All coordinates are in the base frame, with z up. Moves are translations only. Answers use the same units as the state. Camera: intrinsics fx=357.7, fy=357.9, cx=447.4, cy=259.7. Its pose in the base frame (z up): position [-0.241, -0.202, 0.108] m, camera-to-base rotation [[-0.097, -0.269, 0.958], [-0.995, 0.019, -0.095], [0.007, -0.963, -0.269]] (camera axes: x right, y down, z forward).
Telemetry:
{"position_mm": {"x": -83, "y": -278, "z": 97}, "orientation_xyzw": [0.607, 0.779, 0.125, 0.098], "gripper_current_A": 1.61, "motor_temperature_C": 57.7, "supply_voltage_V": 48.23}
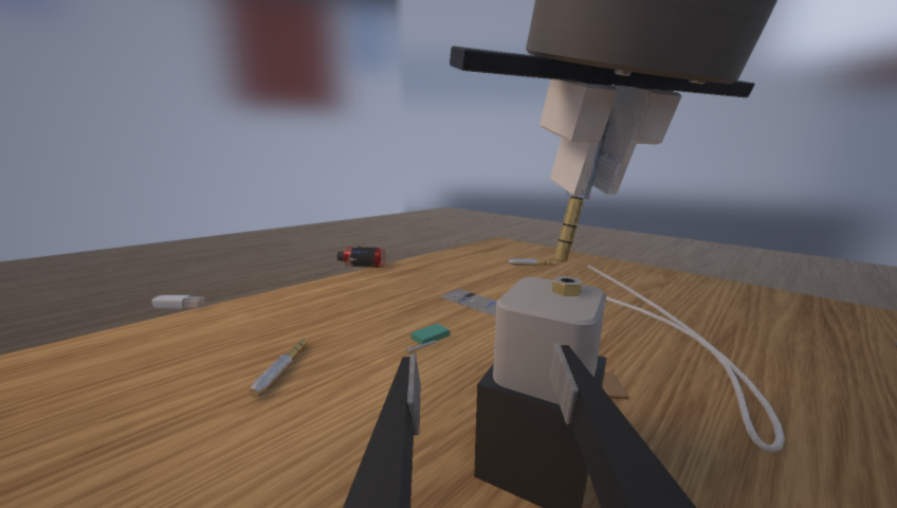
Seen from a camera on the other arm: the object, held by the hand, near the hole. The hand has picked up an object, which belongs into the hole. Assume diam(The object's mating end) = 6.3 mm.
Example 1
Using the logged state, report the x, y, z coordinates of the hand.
{"x": -83, "y": -278, "z": 97}
